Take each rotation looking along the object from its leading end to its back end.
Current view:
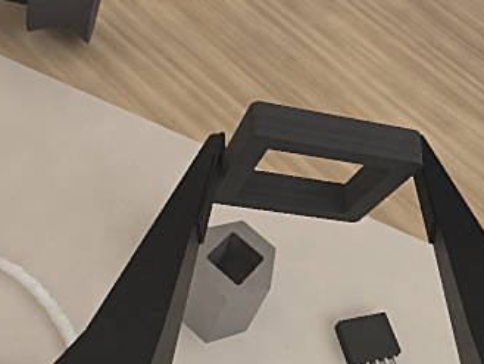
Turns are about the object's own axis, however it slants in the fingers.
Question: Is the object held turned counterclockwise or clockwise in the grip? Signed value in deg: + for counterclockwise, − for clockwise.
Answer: +20
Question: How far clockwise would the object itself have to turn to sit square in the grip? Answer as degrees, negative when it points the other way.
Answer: +20
